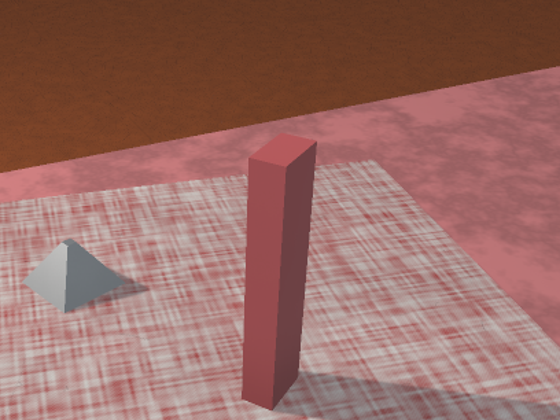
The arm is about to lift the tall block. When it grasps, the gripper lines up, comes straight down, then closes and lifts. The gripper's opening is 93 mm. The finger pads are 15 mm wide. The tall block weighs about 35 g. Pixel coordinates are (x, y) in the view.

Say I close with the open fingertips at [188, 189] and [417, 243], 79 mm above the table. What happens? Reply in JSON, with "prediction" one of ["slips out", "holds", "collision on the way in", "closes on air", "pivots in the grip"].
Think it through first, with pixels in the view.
Way in: clear.
The fingers overlap it by 32 mm from their tips.
Width at the pads: 14 mm
Once gripped, the pads press on it head-on.
Weight: about 35 g
Center of mass: [276, 280], 10 mm horizontally from the middle of where it's gripped
The pads can hold that.
Answer: {"prediction": "holds"}
